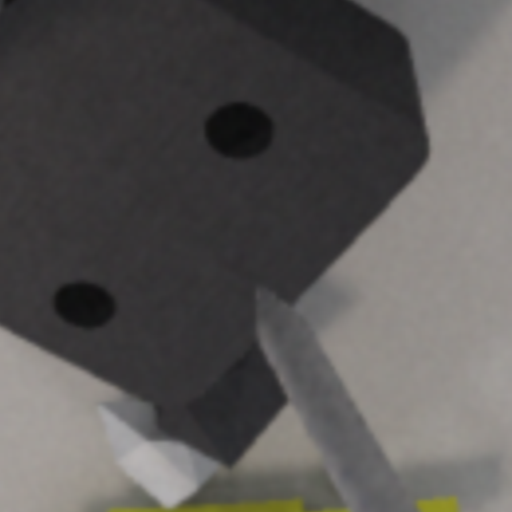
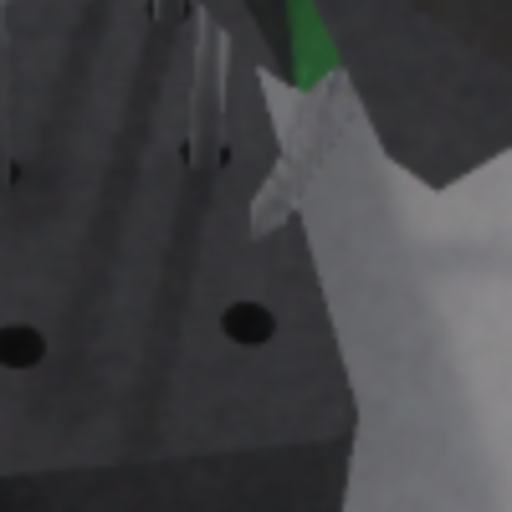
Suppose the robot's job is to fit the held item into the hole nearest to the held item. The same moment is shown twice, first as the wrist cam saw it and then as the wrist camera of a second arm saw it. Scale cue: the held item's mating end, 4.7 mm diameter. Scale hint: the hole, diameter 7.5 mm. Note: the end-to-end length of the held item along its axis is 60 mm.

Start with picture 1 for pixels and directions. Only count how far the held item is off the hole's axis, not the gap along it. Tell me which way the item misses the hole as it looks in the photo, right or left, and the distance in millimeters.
Right, 2.3 millimeters
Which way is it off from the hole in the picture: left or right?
Right
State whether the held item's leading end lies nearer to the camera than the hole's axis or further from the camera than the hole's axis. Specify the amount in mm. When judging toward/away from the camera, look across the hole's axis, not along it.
3.7 mm further
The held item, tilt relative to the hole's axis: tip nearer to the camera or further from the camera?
further
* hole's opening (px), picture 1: (239, 131)
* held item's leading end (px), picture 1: (260, 288)
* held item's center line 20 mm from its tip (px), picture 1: (333, 422)
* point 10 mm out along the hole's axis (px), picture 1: (238, 183)
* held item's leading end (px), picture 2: (251, 238)
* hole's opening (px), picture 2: (248, 323)
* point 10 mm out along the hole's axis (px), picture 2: (253, 276)
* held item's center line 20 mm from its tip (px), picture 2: (301, 160)
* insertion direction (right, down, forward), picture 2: [0.02, 0.78, 0.63]
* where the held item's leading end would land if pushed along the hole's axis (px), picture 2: (241, 348)
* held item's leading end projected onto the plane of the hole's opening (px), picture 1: (260, 158)
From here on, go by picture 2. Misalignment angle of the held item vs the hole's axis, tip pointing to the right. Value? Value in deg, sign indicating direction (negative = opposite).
-15
